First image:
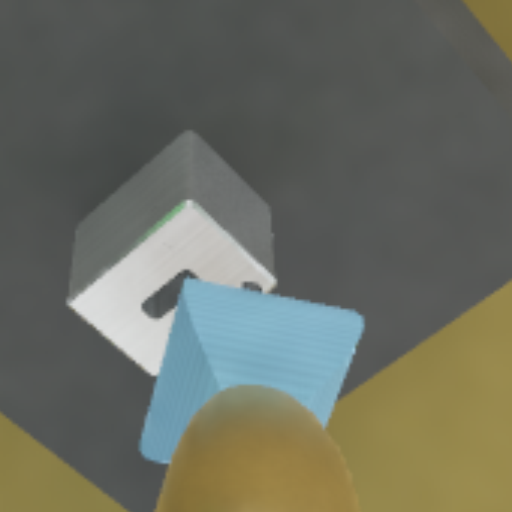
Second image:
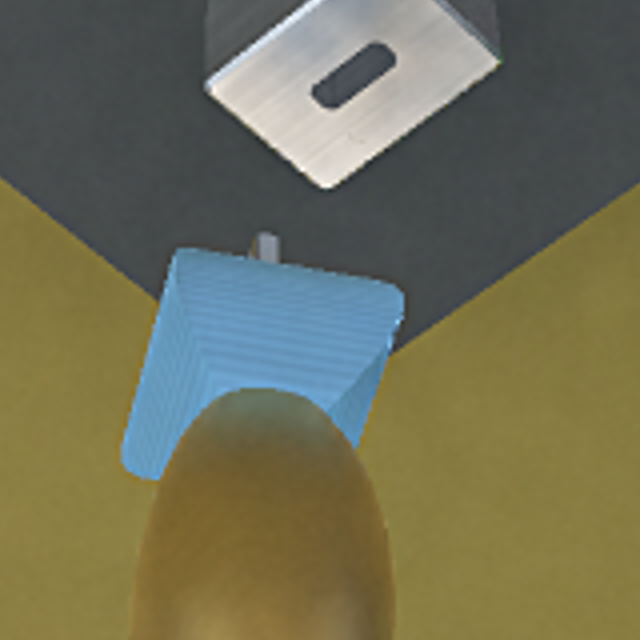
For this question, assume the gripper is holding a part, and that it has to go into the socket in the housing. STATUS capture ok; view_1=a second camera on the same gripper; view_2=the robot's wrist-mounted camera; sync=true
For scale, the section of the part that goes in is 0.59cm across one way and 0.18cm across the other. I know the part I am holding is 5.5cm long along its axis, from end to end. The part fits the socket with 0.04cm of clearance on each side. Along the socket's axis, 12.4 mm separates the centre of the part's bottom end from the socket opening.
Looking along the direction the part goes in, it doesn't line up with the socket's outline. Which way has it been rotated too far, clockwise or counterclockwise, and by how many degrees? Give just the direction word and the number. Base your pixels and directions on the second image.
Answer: counterclockwise 34

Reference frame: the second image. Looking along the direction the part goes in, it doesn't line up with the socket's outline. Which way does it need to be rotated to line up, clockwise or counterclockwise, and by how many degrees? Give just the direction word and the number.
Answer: clockwise 34

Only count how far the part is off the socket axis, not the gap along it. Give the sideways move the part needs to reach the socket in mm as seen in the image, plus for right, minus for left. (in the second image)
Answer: +6.9 mm

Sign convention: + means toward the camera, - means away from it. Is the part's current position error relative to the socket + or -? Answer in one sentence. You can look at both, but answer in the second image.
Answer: The error is -.

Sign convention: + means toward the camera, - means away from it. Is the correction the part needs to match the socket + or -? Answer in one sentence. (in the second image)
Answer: The correction is +.

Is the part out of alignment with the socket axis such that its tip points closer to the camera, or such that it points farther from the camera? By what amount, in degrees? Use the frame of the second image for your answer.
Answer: 0 deg
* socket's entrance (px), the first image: (170, 295)
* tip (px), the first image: (243, 308)
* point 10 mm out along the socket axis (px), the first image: (169, 355)
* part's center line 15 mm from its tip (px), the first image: (248, 414)
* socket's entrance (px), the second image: (353, 76)
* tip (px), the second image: (258, 266)
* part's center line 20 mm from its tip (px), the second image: (260, 475)
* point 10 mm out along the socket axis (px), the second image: (358, 163)
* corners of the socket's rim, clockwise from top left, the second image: (305, 92), (377, 37), (402, 60), (330, 114)
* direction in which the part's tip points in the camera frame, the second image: [-0.01, -0.59, 0.81]
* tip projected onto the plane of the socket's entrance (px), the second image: (257, 155)
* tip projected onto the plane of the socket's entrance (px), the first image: (240, 234)

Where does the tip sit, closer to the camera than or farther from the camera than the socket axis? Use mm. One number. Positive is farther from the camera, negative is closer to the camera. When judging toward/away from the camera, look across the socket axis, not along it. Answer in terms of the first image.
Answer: -6.7
